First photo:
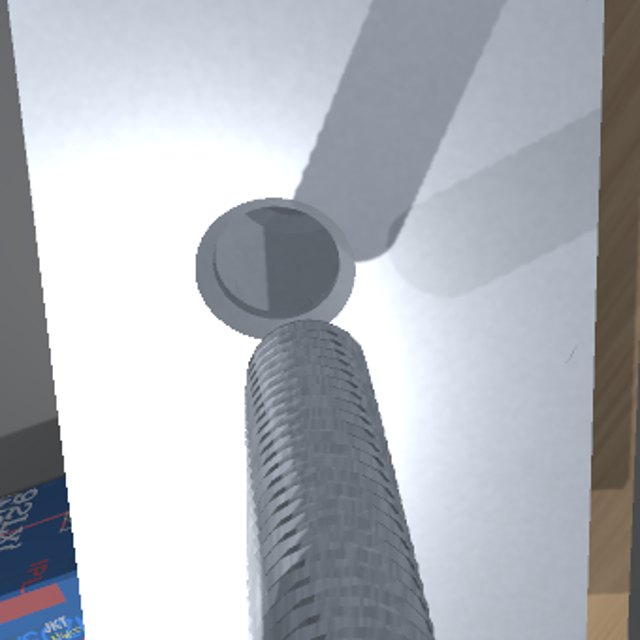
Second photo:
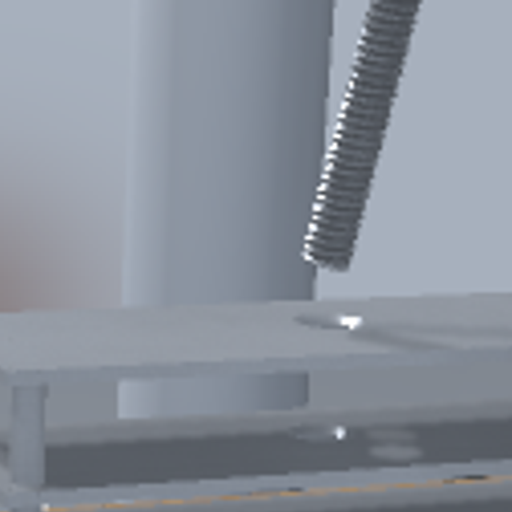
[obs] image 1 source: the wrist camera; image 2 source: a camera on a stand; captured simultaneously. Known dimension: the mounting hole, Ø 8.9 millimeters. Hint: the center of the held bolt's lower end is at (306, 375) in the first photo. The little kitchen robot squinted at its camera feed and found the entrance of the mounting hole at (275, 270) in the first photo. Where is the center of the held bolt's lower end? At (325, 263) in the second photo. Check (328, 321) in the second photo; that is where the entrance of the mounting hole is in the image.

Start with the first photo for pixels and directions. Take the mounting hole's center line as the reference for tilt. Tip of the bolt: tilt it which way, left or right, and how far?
5° to the right

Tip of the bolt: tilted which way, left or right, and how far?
5° to the left
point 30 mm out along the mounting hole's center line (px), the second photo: (342, 118)

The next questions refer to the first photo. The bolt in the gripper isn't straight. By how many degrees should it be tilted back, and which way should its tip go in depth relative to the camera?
11°, tip toward the camera

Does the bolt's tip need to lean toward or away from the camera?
It needs to lean toward the camera.
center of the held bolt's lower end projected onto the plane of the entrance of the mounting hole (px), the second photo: (321, 325)
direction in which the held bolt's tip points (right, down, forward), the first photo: [-0.18, -0.16, 0.97]
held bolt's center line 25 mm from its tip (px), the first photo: (333, 580)
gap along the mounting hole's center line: 9.3 mm
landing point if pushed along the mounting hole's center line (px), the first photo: (315, 303)
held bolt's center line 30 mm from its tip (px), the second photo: (379, 61)

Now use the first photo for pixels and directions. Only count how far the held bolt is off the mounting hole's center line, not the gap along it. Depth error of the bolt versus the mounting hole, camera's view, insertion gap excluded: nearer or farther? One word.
farther

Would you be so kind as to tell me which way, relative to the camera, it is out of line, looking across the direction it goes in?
Away from the camera
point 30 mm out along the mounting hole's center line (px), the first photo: (221, 556)
